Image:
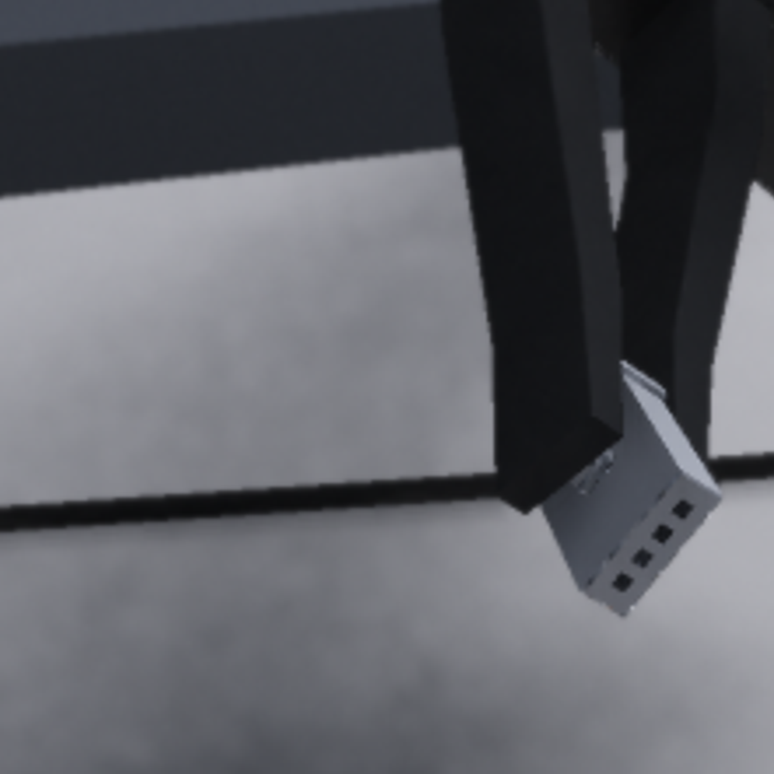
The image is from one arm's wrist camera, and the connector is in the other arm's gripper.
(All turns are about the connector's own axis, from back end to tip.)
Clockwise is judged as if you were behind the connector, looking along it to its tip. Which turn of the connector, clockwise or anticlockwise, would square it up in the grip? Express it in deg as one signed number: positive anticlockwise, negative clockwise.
2
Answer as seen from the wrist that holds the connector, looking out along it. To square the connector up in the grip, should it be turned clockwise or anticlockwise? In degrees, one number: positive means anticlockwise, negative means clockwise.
2
